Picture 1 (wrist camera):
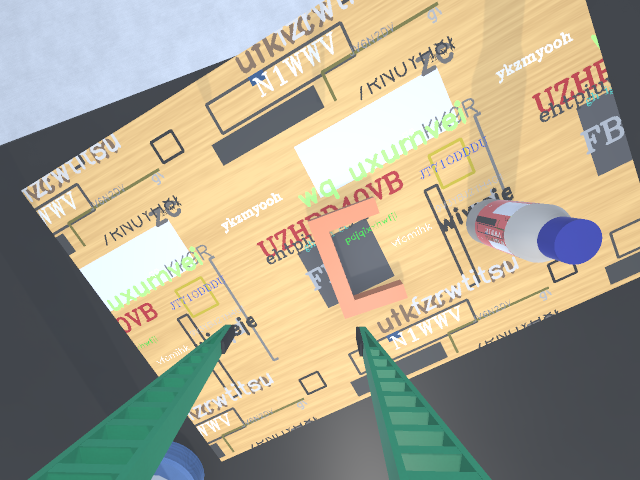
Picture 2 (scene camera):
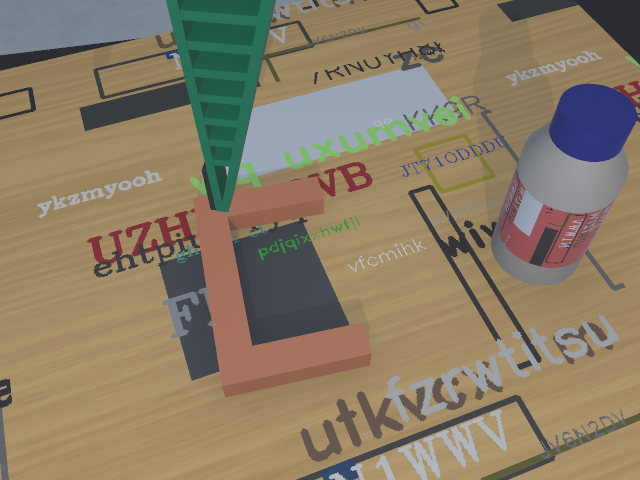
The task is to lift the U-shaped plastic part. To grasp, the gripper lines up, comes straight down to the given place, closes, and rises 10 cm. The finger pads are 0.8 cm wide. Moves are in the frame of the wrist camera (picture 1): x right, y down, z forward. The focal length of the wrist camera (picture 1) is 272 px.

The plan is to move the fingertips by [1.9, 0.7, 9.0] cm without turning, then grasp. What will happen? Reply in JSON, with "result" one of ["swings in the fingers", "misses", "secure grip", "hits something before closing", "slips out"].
{"result": "hits something before closing"}
